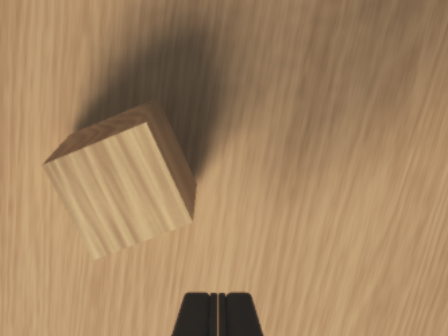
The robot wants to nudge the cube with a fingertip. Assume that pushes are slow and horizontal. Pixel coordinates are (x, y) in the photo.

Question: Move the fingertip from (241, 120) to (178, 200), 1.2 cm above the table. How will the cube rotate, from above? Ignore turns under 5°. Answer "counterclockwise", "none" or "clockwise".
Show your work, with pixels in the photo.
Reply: In the photo, it goes mostly down.
The center of mass is at (127, 175). Projected to the push's height, it's at (129, 171).
The push's line passes right of the center of mass.
Pushing down, right of the center of mass, turns it clockwise.
Answer: clockwise
